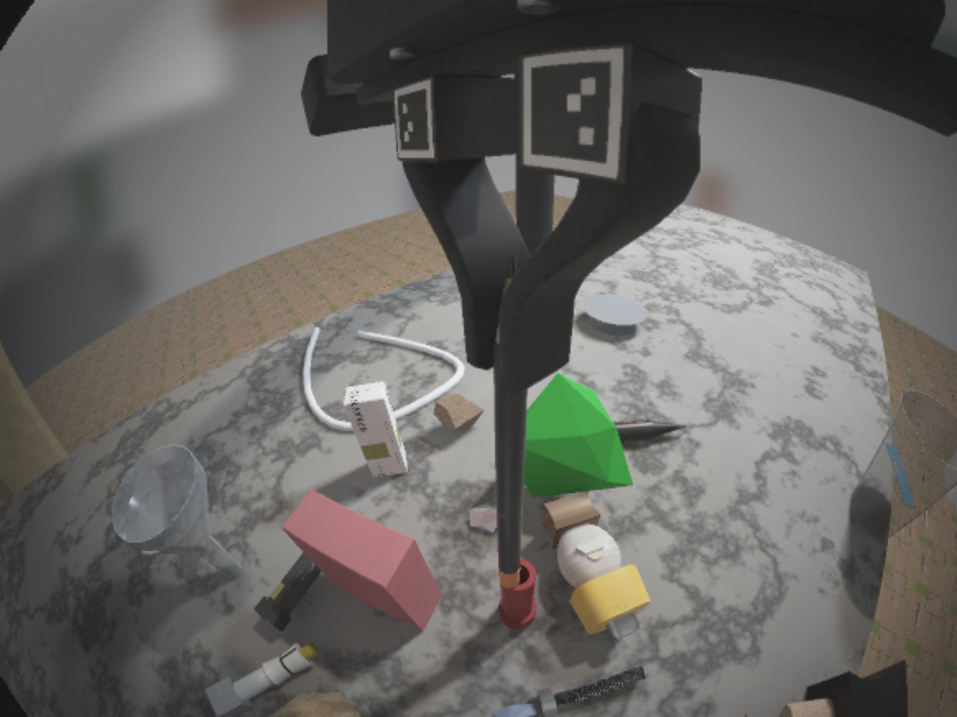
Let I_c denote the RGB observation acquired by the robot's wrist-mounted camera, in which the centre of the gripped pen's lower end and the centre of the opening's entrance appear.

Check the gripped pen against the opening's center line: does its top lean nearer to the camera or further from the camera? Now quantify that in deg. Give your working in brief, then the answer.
If it were straight, the gripped pen would be seen about 21° from end-on
It's seen about 29° from end-on
Its top leans 29 - 21 = 8° further from the camera, so its bottom points nearer to the camera
Final answer: further, 8 degrees
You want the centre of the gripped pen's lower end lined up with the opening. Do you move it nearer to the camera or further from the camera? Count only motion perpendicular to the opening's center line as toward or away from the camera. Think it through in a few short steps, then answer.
Bottom at (509, 580), opening at (517, 574)
Gap along the axis ≈ 0.9 mm
Pushed straight in, it lands at (509, 581)
Its miss has a component of 6.7 px nearer to the camera
Scale that way ≈ 2.33 px/mm
Offset = 6.7 / 2.33 = 2.9 mm
Final answer: further
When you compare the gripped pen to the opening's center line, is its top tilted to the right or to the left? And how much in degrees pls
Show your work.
Bottom at (509, 580)
50 mm back along its center line: (509, 494)
If it were straight, that would be at (505, 516)
The difference has a component of 4.2 px to the right
At about 3.63 px/mm, that's 4.2 / 3.63 = 1.2 mm
Its top leans asin(1.2 / 50) = 1° that way, so its bottom points to the left
Final answer: right, 1 degree
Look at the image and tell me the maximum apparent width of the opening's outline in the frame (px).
24 px
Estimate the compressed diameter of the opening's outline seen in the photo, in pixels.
21 px
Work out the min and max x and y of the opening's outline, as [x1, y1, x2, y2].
[505, 564, 529, 585]
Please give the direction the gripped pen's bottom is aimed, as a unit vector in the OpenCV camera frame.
[-0.02, 0.89, 0.46]
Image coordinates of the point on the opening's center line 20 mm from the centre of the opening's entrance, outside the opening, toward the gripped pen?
(517, 553)
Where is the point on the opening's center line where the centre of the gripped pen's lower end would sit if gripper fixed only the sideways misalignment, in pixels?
(517, 573)
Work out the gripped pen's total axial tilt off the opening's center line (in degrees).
9 degrees
